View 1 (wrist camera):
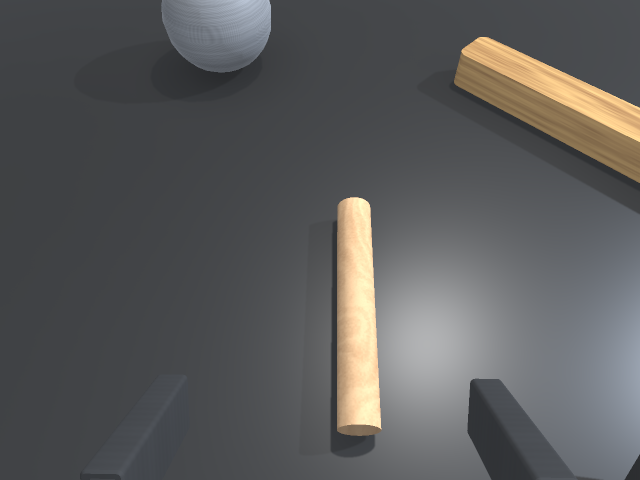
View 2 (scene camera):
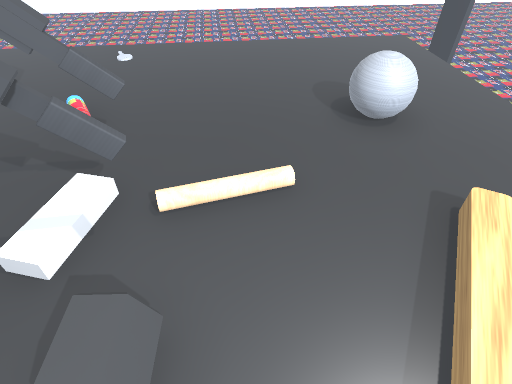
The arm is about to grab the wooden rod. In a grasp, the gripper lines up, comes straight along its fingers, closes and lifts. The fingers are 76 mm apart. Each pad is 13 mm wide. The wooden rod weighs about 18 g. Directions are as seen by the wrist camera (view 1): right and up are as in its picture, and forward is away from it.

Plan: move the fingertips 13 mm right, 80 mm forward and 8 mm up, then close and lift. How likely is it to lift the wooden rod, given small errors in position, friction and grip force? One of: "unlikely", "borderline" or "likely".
borderline

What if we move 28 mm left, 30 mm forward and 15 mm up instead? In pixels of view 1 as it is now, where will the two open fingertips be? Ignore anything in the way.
(128, 327) and (355, 329)

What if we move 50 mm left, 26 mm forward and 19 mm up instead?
(58, 317) and (289, 320)

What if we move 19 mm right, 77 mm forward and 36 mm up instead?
(282, 259) and (457, 261)

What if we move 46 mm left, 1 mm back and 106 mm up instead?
(18, 12) and (297, 11)

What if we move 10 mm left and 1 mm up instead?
(151, 398) and (430, 403)

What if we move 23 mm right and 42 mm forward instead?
(285, 362) and (496, 365)
